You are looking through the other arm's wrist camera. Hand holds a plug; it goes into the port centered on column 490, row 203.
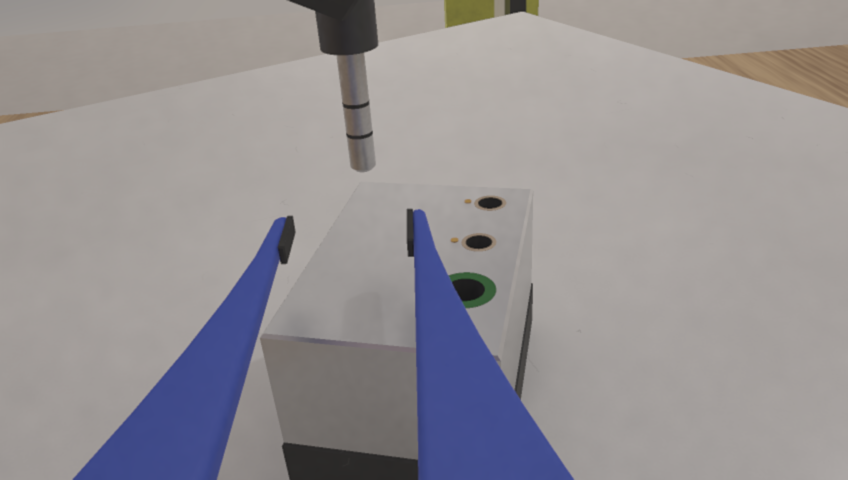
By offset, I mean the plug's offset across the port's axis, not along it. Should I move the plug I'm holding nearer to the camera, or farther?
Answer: I should move it farther.
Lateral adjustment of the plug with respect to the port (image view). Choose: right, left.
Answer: Right
